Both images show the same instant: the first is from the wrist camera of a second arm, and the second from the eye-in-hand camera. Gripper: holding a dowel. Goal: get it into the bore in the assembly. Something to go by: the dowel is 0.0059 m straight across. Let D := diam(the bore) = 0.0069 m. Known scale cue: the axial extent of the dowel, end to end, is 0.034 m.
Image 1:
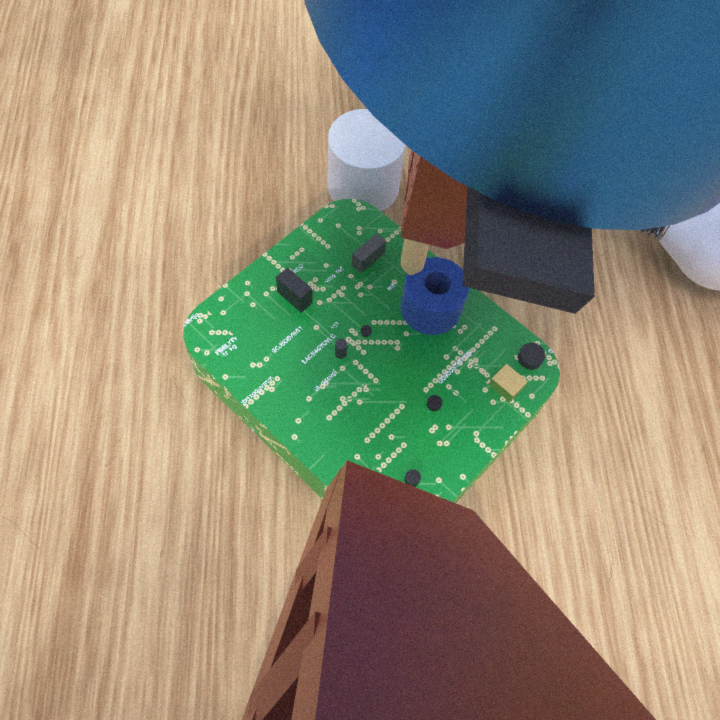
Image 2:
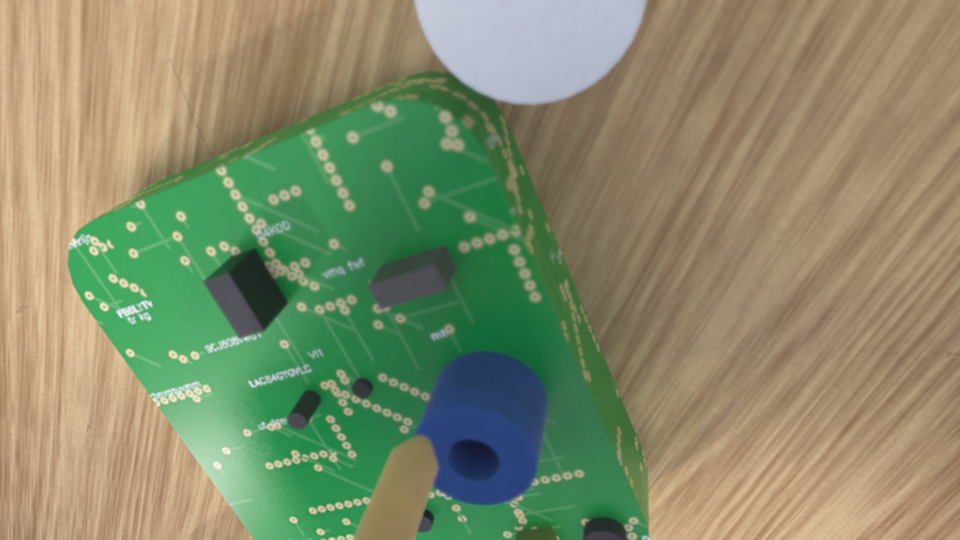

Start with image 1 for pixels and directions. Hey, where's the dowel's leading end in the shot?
(410, 271)
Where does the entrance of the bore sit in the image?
(437, 283)
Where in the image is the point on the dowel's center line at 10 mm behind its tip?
(415, 247)
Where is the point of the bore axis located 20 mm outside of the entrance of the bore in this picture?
(450, 236)
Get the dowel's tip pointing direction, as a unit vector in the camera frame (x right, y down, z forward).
[-0.05, 0.44, 0.90]
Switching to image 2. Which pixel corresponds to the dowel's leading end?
(421, 442)
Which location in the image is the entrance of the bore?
(473, 460)
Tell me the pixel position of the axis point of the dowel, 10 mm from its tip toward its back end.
(397, 504)
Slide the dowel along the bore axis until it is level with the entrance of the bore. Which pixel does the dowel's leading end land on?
(427, 428)
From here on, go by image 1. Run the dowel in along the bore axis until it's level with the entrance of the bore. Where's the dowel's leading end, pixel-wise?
(409, 276)
